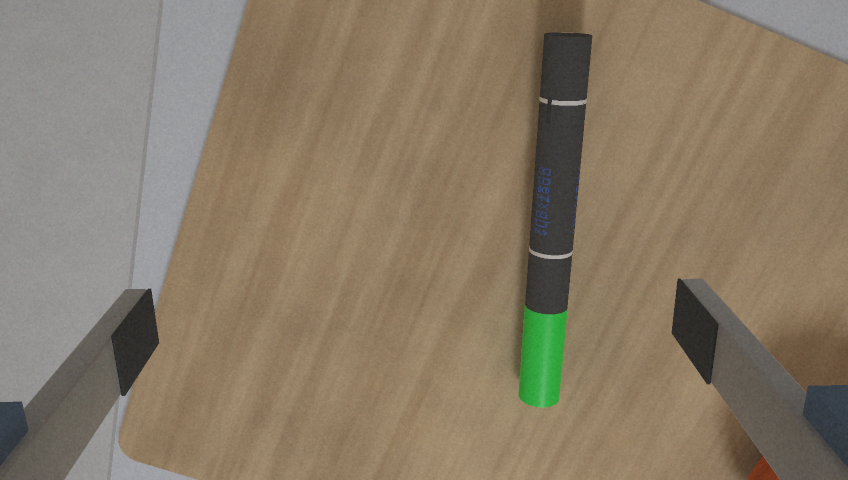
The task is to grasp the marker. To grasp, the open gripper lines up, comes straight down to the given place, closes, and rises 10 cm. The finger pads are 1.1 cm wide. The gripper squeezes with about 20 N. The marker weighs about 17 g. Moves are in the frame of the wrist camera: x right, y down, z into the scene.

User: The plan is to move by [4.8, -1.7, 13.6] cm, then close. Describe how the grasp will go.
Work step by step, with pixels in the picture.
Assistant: Open fingertips: [416, 232] and [683, 228]
Their height above the table: 0.8 cm
Way in: clear.
The fingers overlap it by 0.8 cm from their tips.
Width at the pads: 1.5 cm
Once gripped, the pads press on it about 5° from head-on.
Weight: about 17 g
Center of mass: [552, 231], 0.1 cm horizontally from the middle of where it's gripped
The pads can hold that.
Answer: It's held firmly, and lifts cleanly.

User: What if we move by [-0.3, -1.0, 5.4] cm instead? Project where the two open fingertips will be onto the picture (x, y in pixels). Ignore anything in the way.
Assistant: [216, 256] and [594, 249]

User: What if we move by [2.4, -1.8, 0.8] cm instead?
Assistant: [292, 223] and [782, 215]

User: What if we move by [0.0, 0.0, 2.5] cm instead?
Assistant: [195, 304] and [637, 296]

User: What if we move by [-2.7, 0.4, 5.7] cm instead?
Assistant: [128, 311] and [501, 304]

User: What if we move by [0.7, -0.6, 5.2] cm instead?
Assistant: [253, 273] and [635, 266]
